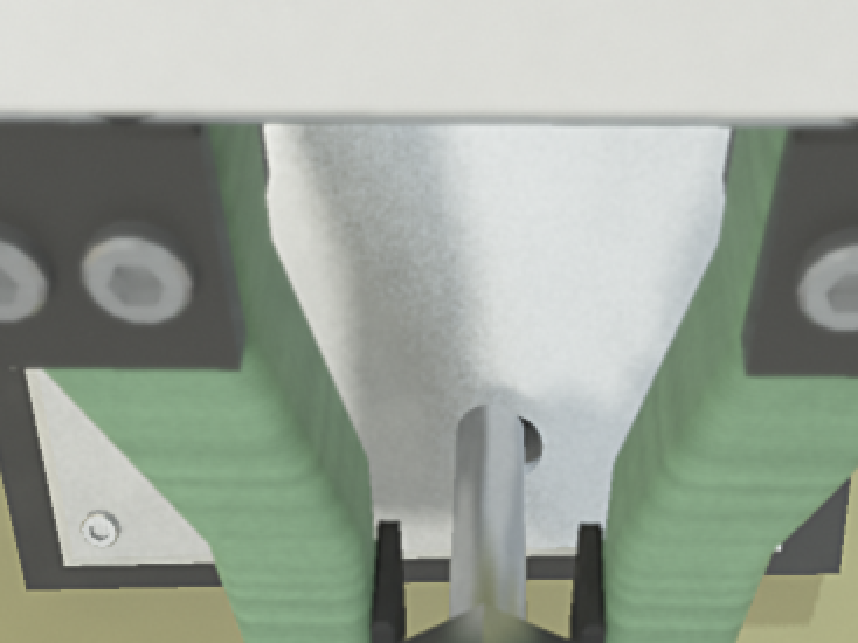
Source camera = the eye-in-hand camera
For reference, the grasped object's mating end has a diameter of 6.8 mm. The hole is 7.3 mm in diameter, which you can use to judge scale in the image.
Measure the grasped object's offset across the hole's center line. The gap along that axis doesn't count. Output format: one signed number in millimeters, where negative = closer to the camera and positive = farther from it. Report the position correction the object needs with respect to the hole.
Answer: 3.2
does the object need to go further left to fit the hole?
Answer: no
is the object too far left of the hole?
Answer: yes
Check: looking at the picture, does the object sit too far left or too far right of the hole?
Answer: Too far left
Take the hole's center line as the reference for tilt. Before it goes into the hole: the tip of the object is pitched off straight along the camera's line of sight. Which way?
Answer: Toward the lens
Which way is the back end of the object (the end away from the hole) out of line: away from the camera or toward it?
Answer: Away from the camera
